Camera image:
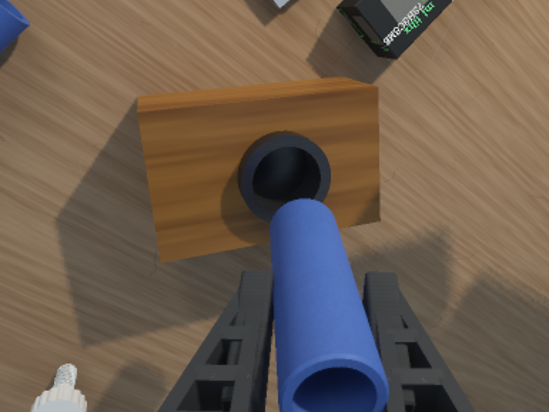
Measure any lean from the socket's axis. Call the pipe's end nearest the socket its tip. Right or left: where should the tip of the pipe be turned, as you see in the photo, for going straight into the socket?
left
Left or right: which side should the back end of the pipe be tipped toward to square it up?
Right
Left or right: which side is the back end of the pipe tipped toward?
Left
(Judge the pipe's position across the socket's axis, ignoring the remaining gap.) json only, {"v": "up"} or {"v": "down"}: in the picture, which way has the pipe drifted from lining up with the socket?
{"v": "down"}
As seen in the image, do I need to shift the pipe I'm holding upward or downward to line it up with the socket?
upward
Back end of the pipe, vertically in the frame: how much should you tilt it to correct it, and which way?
4°, up
